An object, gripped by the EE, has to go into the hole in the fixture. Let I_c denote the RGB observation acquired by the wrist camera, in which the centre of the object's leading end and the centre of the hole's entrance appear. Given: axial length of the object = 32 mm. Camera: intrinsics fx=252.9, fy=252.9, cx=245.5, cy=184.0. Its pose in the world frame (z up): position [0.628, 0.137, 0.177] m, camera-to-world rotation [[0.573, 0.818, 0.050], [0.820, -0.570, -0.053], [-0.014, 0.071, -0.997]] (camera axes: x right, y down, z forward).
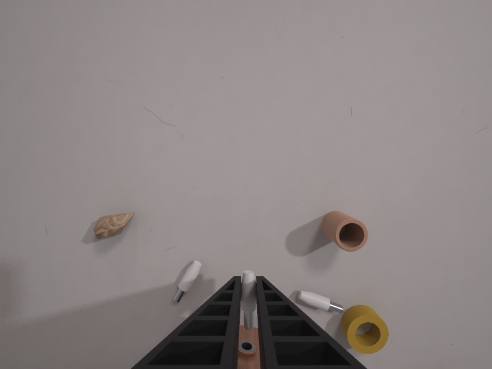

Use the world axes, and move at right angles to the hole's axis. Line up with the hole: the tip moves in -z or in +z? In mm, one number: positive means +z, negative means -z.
0

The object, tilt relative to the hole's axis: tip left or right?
right

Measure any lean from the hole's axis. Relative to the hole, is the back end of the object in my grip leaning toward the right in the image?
No

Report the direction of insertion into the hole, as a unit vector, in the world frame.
[0.73, -0.68, 0.00]

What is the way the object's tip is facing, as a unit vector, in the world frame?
[0.82, -0.57, 0.08]
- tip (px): (248, 328)
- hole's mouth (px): (246, 346)
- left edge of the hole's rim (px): (241, 345)
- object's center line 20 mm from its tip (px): (248, 292)
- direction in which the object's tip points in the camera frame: [0.00, 1.00, -0.01]

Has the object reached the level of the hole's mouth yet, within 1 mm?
no
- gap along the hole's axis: 10 mm
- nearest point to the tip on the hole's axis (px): (249, 328)
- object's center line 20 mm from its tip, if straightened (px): (253, 294)
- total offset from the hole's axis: 1 mm
